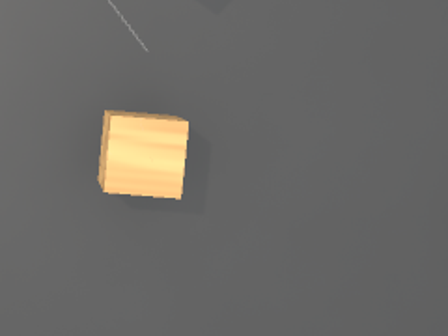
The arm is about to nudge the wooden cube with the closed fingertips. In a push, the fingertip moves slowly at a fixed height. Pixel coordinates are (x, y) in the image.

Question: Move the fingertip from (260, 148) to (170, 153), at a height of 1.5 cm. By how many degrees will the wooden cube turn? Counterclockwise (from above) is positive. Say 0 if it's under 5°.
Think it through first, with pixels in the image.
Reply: In the image, it goes mostly left.
The center of mass is at (141, 152).
The push's line passes through the center of mass.
Pushing left, through the center of mass, slides it with almost no turn.
Answer: 0
